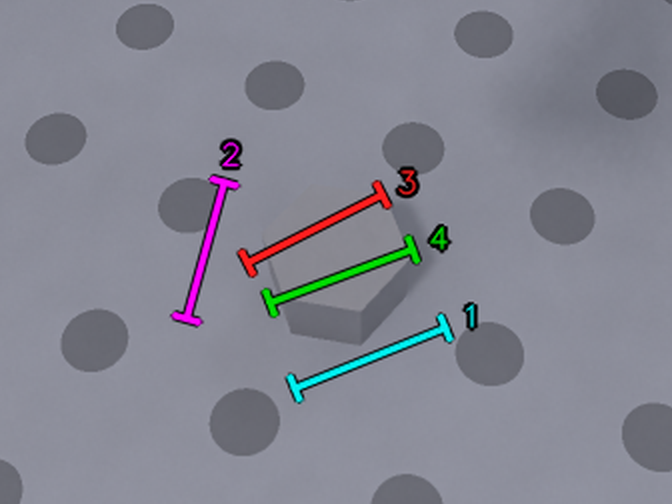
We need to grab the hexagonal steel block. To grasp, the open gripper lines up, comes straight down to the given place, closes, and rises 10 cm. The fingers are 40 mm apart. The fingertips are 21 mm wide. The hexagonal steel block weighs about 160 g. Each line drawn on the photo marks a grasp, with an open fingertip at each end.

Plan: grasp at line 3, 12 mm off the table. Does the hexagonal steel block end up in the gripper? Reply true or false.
true
